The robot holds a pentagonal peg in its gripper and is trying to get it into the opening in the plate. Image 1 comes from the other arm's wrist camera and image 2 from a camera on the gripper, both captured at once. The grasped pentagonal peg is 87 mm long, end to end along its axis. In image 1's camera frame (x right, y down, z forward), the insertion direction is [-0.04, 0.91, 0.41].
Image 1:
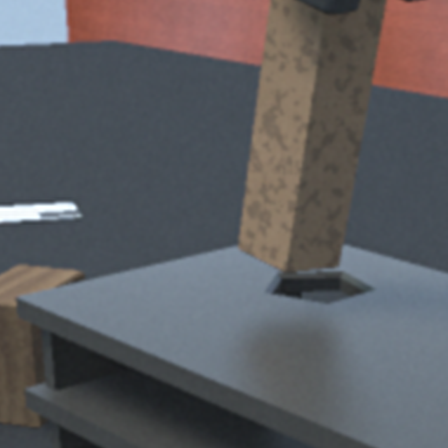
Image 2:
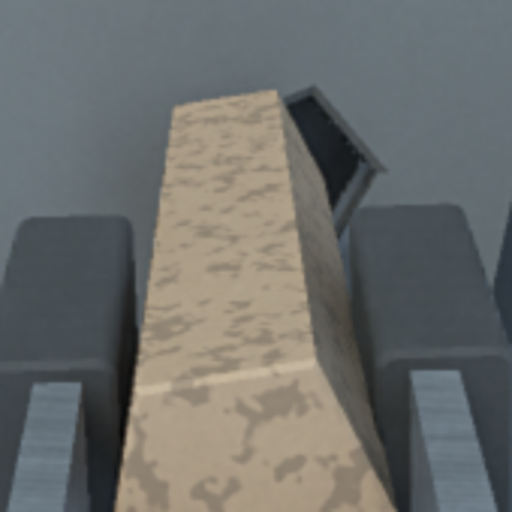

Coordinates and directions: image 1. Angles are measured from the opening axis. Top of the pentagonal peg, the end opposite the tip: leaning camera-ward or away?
Camera-ward

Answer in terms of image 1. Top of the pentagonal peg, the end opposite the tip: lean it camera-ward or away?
Away

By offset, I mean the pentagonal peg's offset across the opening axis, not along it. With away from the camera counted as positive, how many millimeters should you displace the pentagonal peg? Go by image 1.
4.8 mm

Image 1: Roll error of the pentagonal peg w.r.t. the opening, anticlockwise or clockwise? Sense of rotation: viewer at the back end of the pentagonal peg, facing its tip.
clockwise

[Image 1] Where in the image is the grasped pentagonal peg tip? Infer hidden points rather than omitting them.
(290, 253)

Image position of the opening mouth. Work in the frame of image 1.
(317, 285)

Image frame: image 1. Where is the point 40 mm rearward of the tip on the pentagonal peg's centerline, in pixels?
(322, 40)

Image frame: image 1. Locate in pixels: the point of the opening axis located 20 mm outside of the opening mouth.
(319, 184)

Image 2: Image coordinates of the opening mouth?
(292, 180)

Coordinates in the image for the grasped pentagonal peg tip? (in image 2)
(236, 166)

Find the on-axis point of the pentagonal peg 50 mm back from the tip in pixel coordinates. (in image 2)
(240, 310)

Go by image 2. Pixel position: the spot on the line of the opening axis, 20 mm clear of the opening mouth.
(303, 195)

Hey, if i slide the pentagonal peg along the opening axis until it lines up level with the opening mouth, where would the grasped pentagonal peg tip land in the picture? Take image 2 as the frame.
(235, 161)

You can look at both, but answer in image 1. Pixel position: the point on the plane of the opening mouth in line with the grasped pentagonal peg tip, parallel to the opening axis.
(289, 292)

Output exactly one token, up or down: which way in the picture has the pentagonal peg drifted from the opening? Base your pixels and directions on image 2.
up

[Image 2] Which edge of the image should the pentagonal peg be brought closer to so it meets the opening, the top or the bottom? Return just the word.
bottom
